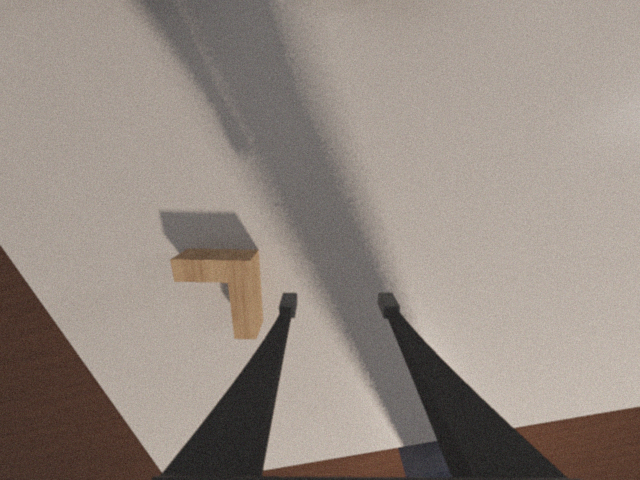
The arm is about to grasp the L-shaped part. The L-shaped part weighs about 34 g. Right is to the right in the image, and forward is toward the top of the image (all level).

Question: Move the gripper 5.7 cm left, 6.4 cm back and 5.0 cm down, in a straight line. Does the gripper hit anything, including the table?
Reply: Yes
